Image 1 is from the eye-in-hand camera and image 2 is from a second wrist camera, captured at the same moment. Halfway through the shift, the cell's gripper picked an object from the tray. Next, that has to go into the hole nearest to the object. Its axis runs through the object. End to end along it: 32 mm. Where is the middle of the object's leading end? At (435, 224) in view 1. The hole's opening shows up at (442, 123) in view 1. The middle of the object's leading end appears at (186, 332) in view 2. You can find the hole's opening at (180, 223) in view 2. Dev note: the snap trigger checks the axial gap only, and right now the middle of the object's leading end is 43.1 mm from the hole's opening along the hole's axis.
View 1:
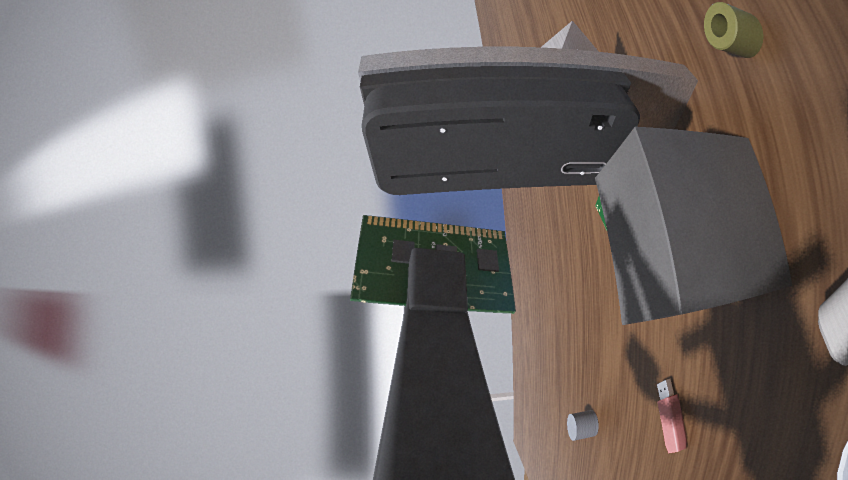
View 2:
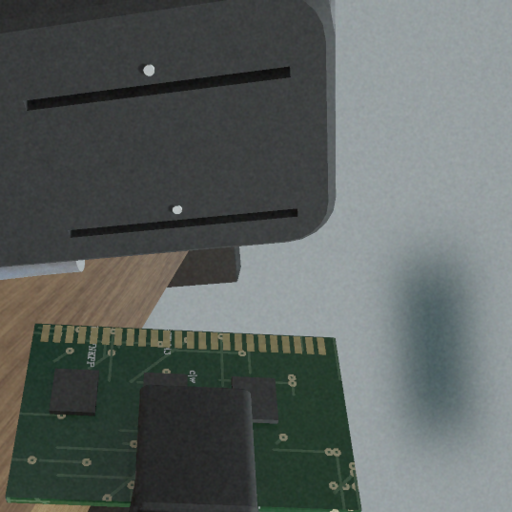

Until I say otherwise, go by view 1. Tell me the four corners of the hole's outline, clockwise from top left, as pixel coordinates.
(379, 126), (504, 118), (503, 122), (380, 130)
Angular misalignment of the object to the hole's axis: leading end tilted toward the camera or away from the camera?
Away
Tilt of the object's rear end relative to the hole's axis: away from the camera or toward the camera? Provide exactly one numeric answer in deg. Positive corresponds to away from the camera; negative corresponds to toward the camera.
-6
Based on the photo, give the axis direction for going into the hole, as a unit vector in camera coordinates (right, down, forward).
[-0.04, -0.85, 0.52]
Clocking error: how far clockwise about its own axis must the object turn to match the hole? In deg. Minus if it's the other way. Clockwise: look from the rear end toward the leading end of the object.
-13
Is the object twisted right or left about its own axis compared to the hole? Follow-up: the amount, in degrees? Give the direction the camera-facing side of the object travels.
13° right
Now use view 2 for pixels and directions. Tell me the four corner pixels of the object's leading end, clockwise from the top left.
(38, 322), (331, 336), (329, 342), (39, 328)
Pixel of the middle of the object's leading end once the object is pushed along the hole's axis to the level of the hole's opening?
(199, 186)
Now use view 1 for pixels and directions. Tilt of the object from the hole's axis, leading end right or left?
Right
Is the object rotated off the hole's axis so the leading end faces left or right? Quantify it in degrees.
2° right
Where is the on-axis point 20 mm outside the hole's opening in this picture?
(446, 157)
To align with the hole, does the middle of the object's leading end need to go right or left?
Right
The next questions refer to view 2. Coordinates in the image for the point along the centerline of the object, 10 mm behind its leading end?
(185, 380)
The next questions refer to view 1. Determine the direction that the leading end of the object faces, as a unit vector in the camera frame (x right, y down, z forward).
[0.01, -0.80, 0.60]
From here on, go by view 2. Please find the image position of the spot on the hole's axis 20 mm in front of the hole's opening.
(173, 284)
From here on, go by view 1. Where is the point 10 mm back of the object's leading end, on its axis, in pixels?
(435, 247)
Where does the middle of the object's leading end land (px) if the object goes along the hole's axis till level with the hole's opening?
(430, 140)
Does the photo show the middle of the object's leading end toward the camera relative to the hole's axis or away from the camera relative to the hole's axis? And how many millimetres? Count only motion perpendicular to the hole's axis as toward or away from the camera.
9 mm away
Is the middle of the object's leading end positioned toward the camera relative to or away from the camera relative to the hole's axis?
Away
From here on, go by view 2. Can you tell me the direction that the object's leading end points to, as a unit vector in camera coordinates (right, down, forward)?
[0.01, -0.80, 0.60]
